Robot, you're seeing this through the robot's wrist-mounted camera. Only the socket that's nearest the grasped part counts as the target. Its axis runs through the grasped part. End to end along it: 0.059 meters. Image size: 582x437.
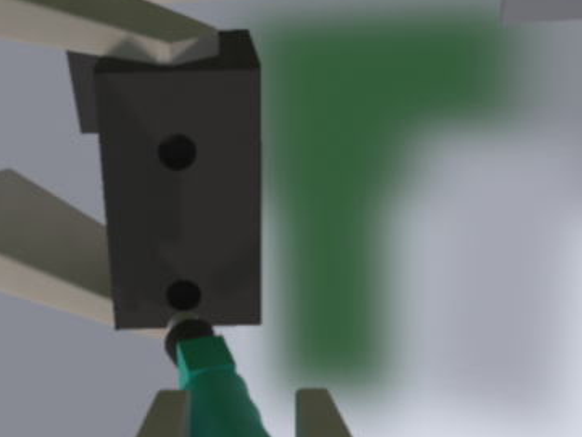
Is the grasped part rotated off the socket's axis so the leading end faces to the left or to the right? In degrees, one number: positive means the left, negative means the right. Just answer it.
13

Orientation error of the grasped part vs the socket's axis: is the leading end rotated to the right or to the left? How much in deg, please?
13° left

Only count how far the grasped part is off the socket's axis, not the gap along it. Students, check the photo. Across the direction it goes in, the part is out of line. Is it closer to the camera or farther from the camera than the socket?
Farther
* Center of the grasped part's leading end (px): (183, 325)
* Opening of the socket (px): (183, 295)
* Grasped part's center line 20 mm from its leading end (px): (206, 383)
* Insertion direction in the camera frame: [-0.03, -0.35, 0.93]
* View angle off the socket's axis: 30°
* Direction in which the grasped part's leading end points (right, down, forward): [-0.26, -0.35, 0.90]
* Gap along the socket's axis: 6 mm
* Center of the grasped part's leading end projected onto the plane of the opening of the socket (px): (184, 308)
